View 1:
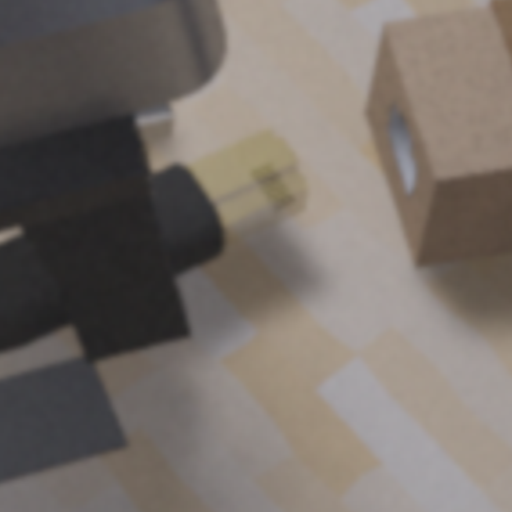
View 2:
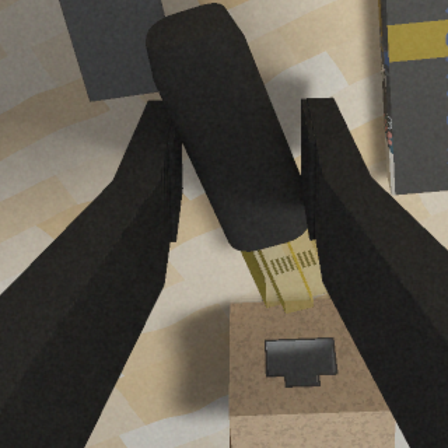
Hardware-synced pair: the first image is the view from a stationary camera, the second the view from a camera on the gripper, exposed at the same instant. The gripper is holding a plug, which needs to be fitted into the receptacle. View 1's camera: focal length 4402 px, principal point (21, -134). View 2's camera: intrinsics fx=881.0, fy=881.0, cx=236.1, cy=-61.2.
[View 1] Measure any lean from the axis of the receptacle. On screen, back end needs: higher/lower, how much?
Higher, 14°
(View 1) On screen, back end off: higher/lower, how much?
Lower, 14°
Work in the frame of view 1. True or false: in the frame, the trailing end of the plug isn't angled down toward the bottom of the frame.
False
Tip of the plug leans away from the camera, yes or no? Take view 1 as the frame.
Yes
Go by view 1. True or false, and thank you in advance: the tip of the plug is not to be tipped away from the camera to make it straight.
True
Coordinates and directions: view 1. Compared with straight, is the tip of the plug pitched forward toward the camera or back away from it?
The tip is pitched back away from the camera.
